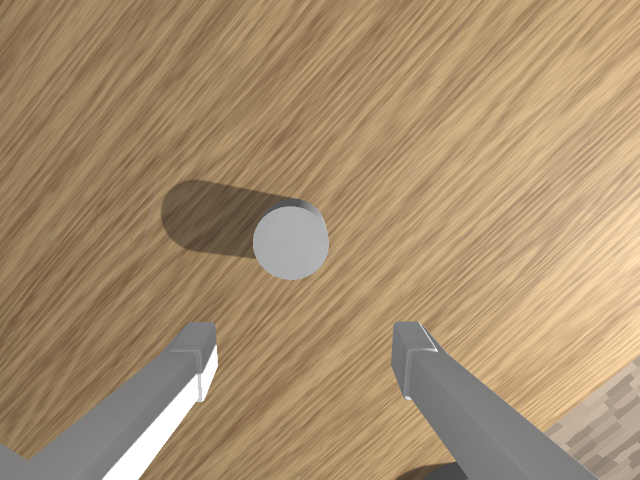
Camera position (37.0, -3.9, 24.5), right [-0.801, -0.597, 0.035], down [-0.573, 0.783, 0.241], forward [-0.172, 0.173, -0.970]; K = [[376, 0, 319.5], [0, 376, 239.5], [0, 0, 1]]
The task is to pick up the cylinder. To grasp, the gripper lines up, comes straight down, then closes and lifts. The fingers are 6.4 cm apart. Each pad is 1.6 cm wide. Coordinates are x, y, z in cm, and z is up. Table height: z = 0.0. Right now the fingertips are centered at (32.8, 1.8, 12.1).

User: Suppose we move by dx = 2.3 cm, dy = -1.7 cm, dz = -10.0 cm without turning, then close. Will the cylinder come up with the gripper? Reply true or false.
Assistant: true
